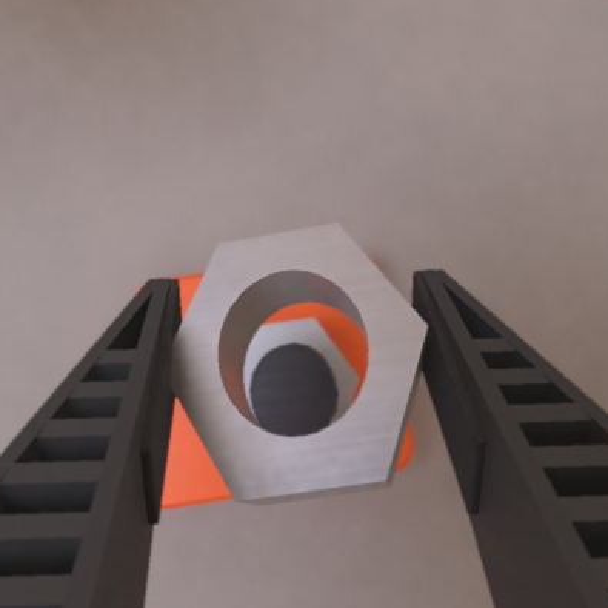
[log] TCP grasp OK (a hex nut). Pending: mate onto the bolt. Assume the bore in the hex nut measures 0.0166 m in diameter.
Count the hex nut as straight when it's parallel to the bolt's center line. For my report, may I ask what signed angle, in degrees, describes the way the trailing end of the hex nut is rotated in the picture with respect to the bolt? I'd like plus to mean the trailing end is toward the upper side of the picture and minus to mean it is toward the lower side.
+10°

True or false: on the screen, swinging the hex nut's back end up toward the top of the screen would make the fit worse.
True

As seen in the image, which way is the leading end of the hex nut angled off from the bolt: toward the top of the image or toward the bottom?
bottom

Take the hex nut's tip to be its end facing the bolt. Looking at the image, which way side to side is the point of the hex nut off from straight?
Right

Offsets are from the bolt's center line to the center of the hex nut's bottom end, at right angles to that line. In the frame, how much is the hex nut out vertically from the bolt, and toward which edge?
3.3 mm, toward the top edge

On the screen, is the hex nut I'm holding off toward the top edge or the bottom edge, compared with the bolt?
top
